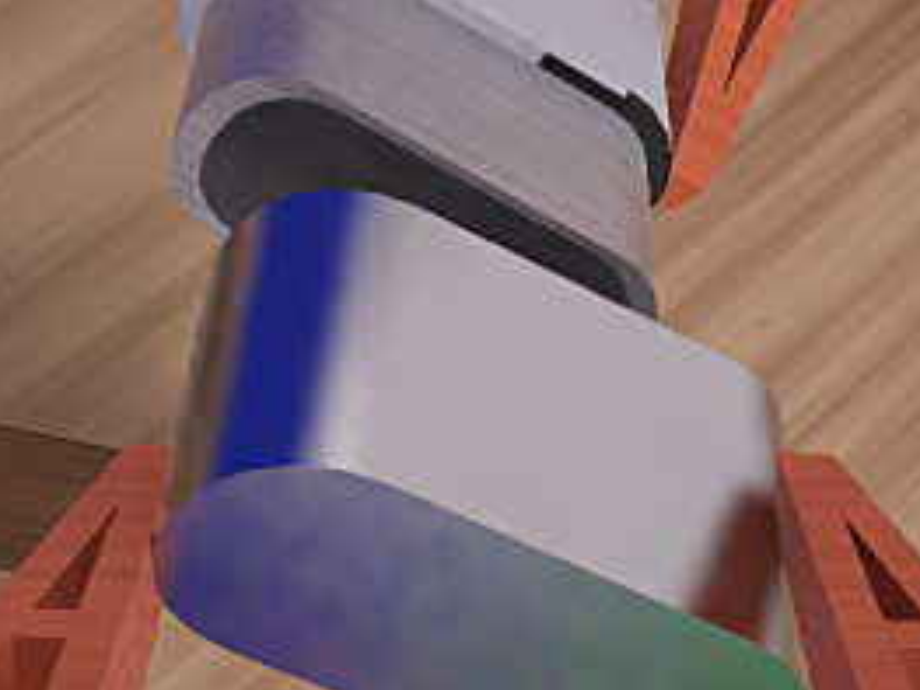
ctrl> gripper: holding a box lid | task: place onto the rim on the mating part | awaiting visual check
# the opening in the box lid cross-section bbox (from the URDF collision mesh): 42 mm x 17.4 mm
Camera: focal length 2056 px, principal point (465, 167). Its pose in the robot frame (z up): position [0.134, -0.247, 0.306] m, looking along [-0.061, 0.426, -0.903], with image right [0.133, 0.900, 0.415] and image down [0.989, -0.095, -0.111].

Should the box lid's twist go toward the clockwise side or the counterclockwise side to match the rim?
clockwise
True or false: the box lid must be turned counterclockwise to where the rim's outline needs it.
False
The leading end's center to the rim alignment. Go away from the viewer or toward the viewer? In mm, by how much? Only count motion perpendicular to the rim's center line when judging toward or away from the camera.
2.0 mm toward
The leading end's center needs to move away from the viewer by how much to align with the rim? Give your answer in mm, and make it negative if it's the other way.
-2.0
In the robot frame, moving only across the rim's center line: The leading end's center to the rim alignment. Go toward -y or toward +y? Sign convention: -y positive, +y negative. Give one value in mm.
6.1
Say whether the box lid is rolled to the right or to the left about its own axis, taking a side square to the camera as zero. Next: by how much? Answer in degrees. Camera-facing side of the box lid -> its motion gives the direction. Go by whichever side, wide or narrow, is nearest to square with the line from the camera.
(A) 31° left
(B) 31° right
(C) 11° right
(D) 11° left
B
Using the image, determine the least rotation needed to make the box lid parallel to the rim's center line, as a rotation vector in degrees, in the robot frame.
[-2, -5, -2]
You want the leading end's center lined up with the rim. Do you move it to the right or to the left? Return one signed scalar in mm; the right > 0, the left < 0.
-6.5
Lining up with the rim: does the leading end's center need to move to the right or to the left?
left
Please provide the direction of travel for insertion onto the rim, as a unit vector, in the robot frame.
[-0.62, 0.42, -0.66]
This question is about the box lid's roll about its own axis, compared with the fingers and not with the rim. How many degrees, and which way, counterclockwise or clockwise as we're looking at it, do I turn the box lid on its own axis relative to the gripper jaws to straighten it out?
31 degrees counterclockwise
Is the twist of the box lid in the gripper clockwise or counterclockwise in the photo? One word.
clockwise
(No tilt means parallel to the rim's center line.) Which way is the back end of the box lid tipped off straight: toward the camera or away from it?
The back end is tipped away from the camera.
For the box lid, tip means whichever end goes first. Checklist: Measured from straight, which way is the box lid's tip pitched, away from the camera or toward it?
The tip is pitched 6° toward the camera.
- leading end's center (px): (501, 365)
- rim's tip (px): (418, 245)
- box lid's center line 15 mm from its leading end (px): (493, 530)
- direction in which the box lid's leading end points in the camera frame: [0.05, -0.66, 0.75]
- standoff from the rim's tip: 11.0 mm
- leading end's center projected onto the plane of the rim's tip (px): (502, 270)
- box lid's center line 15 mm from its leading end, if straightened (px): (498, 515)
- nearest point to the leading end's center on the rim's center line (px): (411, 340)
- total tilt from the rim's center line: 6°
